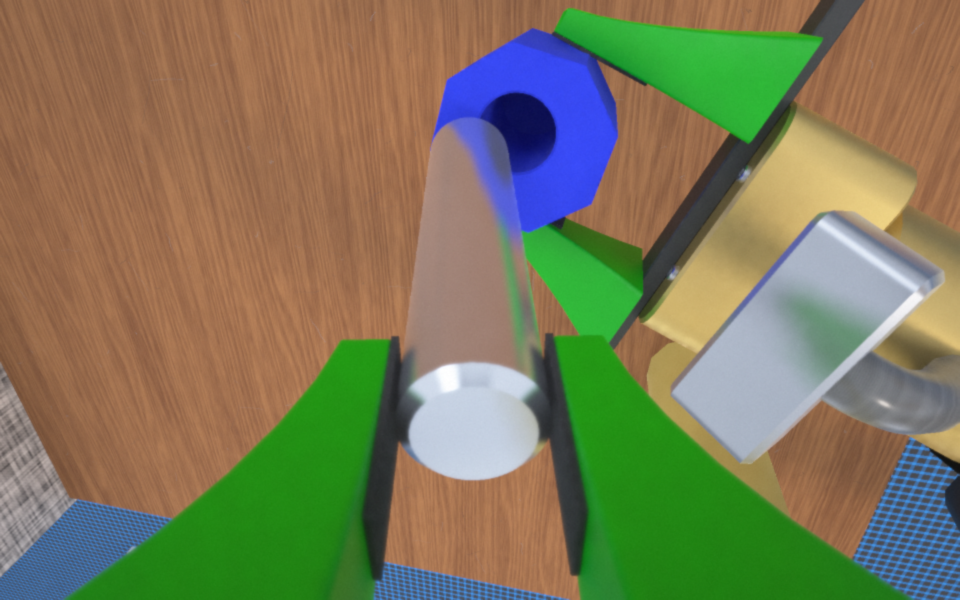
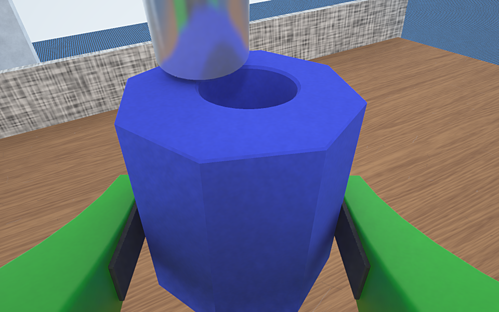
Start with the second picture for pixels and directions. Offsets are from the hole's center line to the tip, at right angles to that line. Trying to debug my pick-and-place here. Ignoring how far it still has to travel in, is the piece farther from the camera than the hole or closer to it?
Farther
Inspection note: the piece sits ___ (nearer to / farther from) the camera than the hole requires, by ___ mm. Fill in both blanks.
Farther from, 9.3 mm
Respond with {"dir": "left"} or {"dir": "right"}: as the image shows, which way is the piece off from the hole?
{"dir": "left"}
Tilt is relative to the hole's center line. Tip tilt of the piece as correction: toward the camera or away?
As correction, the tip should be tilted 13° toward the camera.
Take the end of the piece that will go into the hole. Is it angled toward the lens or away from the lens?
Away from the lens
